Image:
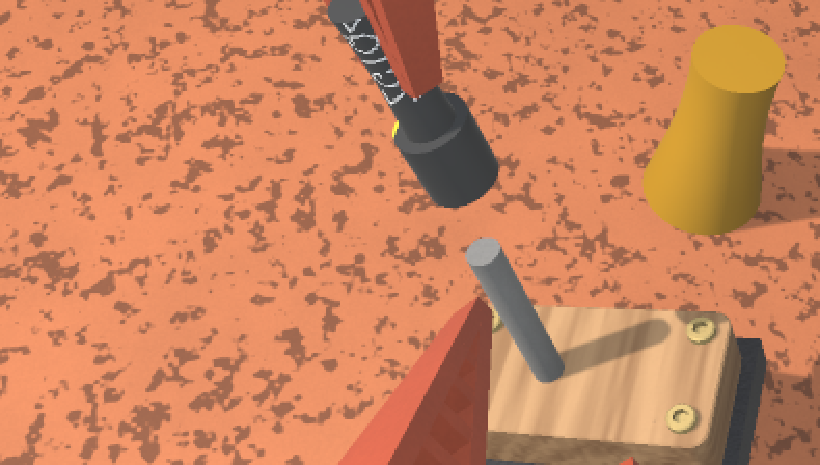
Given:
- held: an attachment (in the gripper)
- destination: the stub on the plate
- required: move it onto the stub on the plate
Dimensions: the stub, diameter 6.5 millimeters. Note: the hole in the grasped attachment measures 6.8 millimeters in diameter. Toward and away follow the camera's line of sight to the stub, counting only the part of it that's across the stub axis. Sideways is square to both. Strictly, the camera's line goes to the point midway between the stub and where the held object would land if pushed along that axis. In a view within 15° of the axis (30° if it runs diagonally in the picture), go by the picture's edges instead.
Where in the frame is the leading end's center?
(464, 178)
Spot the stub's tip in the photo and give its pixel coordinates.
(482, 251)
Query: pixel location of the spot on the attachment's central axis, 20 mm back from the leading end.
(412, 93)
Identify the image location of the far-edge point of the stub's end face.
(476, 240)
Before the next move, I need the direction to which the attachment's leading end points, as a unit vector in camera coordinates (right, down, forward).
[0.33, 0.54, 0.77]
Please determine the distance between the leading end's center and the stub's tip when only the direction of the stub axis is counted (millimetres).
15
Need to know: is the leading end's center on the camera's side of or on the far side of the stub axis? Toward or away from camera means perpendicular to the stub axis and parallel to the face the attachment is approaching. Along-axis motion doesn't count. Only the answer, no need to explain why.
far side
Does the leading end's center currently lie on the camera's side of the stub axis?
no
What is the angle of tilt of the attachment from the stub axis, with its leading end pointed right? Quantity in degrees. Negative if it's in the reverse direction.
+2.2
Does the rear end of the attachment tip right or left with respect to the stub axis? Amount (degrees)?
2.2° left
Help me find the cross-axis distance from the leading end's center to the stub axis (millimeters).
4
